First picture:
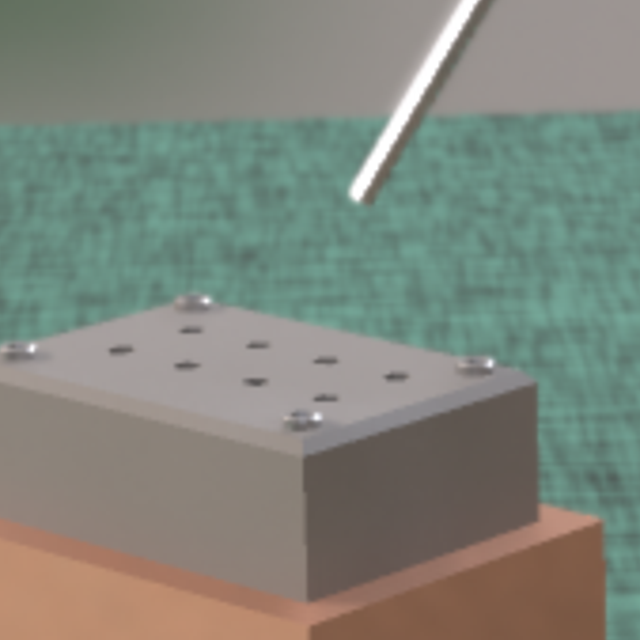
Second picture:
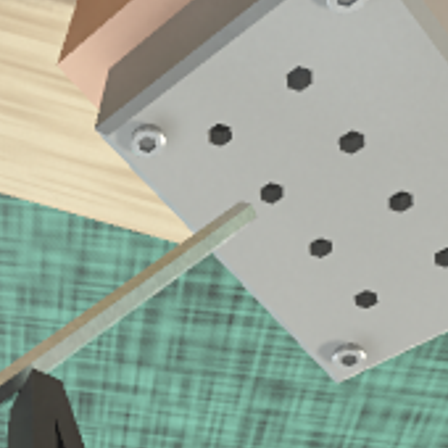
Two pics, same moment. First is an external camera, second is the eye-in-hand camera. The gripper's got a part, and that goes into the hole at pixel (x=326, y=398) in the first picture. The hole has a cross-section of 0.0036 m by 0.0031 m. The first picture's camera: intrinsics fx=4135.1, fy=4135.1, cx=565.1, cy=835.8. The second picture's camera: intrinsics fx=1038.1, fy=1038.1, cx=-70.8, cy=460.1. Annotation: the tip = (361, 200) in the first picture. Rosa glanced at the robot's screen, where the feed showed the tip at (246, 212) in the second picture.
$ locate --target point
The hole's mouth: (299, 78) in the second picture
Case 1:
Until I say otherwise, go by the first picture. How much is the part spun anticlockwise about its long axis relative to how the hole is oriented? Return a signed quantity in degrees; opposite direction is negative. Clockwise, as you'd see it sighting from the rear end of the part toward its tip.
21.6
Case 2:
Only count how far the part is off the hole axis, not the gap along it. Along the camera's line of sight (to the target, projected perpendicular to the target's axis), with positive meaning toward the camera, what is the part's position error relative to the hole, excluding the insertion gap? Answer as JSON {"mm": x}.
{"mm": -5.5}
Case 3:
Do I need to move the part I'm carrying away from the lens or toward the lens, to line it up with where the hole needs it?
I need to move it toward the lens.
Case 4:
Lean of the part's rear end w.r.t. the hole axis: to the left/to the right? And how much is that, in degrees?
Right, 31.6 degrees
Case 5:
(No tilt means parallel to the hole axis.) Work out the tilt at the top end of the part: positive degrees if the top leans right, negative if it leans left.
+31.6°
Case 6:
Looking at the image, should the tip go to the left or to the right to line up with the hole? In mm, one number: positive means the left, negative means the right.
4.9
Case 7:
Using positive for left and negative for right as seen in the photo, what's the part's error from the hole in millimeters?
-4.9 mm
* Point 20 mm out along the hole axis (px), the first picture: (321, 234)
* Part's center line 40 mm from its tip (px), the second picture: (24, 372)
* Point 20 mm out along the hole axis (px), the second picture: (299, 162)
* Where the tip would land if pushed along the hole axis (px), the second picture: (252, 115)
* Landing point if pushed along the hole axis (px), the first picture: (367, 385)
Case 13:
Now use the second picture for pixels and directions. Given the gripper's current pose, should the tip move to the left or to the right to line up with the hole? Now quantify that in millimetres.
Right, 5.8 mm
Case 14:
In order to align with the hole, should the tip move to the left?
No
